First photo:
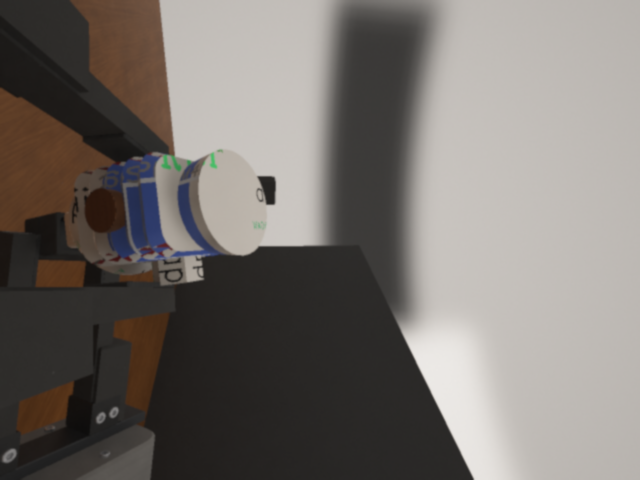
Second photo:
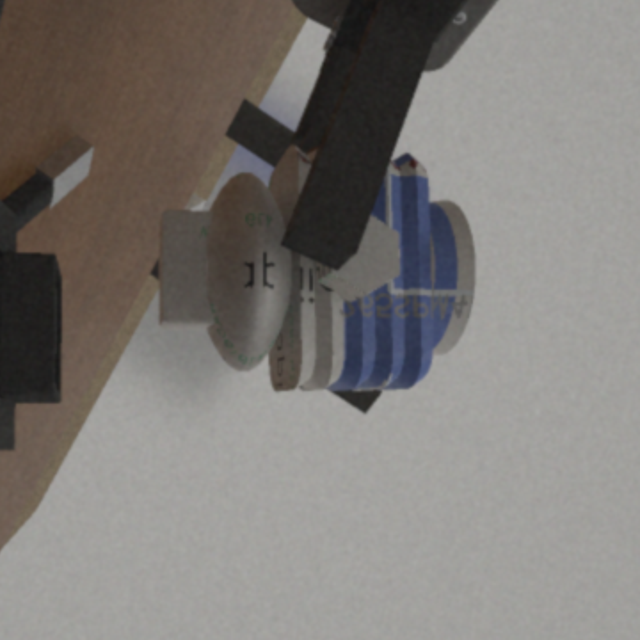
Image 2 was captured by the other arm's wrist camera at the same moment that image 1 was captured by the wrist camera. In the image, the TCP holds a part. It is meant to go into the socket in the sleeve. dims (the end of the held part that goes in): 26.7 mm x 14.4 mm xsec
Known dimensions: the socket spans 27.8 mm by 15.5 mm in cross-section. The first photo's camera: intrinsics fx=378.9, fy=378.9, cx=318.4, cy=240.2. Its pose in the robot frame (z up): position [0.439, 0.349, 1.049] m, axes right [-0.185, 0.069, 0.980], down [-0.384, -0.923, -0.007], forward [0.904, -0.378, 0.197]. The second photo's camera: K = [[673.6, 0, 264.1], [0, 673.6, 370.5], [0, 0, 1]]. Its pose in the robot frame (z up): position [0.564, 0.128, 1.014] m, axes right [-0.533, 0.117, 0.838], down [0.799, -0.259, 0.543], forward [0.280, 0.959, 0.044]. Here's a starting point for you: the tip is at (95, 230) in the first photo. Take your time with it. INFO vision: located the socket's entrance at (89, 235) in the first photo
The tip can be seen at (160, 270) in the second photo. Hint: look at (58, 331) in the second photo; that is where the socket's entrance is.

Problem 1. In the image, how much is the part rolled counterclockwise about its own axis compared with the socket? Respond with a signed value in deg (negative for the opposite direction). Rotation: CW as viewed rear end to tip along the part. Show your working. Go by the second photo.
Across its tip, its midline runs from (160, 218) to (161, 323)
Matched to the socket, that would run from (160, 220) to (161, 322)
So it's rolled about 6° counterclockwise
Answer: 6
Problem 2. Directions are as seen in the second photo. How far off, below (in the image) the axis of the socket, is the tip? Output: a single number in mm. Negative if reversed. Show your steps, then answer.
Tip at (160, 270), socket at (58, 331)
Gap along the axis ≈ 23.4 mm
Pushed straight in, it lands at (58, 268)
Its miss has a component of 63.0 px toward the top of the picture
Scale that way ≈ 4.35 px/mm
Offset = 63.0 / 4.35 = 14.5 mm
Answer: -14.5
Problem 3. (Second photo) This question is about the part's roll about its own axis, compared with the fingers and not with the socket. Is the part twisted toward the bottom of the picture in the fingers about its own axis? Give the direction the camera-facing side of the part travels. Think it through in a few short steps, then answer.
Across its tip, its midline runs from (160, 218) to (161, 323)
Square in the fingers, that would run from (160, 220) to (161, 322)
So it's rolled about 6° toward the bottom of the picture
Answer: yes
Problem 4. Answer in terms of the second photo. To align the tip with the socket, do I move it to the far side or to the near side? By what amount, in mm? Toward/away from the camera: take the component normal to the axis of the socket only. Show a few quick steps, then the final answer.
The second photo: tip at (160, 270), socket at (58, 331)
The first photo: tip at (95, 230), socket at (89, 235)
Let g be the gap along the axis, d the offset away from the second photo's camera, and s the offset downward in the second photo
s ≈ -14.5 mm
In the second photo it looks 23.4 mm out along the axis: 1.0 g + 0.08 d = 23.4
In the first photo it looks -1.7 mm across the axis (down is positive): -1.0 d + 0.01 s = -1.7
Solving: g = 23.3 mm, d = 1.6 mm
Answer: near side, 1.6 mm
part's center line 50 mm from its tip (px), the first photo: (188, 212)
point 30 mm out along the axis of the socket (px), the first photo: (134, 227)
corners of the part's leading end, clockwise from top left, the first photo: (63, 213), (119, 215), (122, 245), (67, 247)
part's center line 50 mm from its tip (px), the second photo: (358, 276)
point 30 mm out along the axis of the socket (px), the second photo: (188, 332)
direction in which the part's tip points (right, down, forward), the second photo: [-0.98, 0.00, -0.22]
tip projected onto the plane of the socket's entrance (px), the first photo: (59, 237)
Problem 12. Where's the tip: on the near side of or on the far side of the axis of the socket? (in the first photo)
near side
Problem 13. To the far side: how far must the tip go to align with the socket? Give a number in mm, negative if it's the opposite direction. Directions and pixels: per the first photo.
14.5
